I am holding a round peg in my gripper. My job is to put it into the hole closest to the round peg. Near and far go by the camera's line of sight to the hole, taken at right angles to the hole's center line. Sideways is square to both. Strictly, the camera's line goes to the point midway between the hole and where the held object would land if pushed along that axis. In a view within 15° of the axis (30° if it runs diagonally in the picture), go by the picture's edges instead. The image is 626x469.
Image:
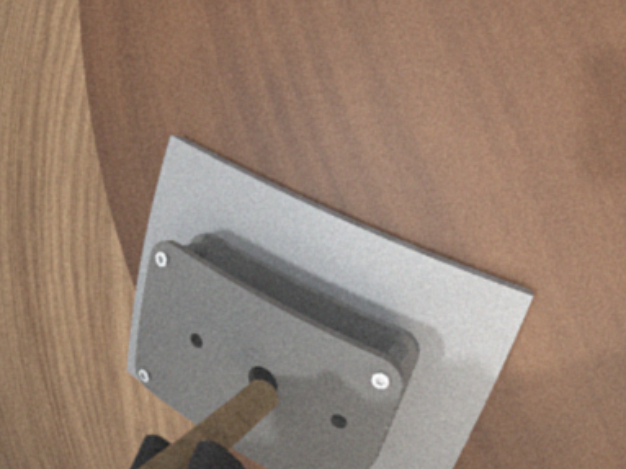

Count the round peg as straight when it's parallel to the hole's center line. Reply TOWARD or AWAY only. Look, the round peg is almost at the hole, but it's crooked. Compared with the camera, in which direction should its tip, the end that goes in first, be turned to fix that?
AWAY
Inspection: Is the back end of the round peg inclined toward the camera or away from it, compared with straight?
The back end is inclined 2° away from the camera.
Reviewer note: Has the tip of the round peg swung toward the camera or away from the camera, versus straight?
The tip has swung 2° toward the camera.
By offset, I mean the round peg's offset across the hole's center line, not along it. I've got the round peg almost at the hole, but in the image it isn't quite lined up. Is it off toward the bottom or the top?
bottom
